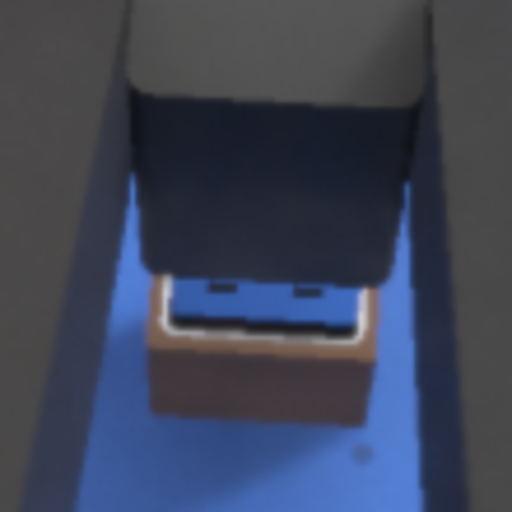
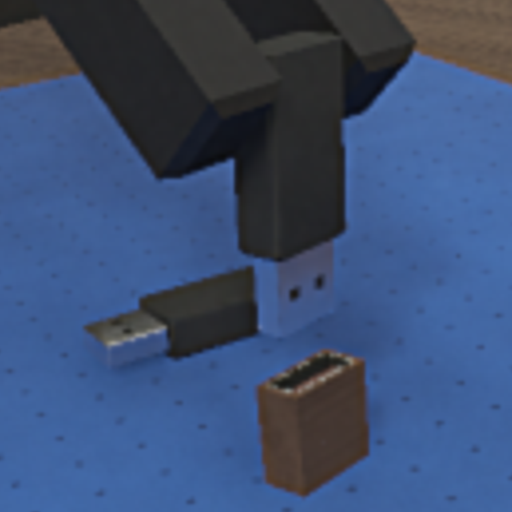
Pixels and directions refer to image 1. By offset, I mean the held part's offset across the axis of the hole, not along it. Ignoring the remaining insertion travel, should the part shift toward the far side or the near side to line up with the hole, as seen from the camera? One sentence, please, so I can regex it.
It should shift toward the far side.
